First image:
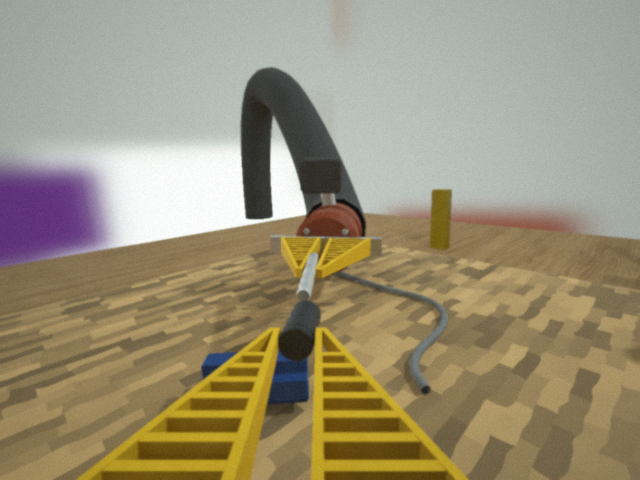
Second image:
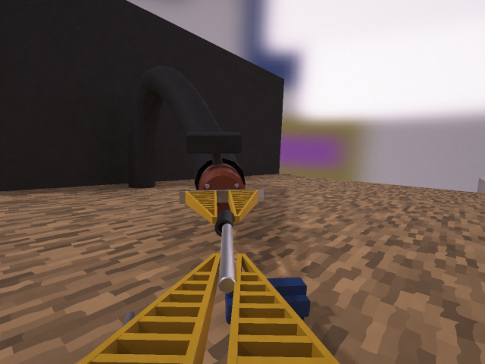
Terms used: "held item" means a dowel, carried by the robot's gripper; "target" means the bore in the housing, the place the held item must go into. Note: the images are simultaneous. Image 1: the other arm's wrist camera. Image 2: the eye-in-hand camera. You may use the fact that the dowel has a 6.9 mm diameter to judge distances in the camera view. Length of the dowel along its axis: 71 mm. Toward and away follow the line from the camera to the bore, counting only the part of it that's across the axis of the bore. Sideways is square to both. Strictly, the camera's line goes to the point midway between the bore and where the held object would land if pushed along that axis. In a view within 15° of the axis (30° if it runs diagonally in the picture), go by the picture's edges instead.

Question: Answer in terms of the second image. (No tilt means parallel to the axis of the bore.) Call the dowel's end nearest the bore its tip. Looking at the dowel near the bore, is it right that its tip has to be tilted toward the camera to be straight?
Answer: Yes
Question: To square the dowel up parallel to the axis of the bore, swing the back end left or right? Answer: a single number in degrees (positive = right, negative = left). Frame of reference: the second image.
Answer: -3
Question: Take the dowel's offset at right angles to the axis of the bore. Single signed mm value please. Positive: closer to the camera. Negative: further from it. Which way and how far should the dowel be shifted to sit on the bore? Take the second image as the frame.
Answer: -5
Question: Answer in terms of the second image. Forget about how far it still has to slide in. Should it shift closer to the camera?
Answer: No
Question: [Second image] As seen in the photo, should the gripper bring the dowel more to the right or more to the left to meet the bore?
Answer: It should bring it more to the left.
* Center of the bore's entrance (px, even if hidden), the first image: (306, 314)
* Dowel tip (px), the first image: (303, 295)
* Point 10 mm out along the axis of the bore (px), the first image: (309, 305)
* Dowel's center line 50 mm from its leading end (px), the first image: (311, 265)
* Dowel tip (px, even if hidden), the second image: (227, 228)
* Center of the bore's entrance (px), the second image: (223, 228)
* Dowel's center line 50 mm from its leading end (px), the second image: (227, 261)
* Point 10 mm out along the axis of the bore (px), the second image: (222, 233)
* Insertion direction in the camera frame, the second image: [0.00, -0.16, 0.99]
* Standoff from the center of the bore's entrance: 12 mm
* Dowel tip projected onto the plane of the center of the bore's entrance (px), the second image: (228, 222)
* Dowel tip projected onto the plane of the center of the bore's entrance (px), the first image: (298, 305)
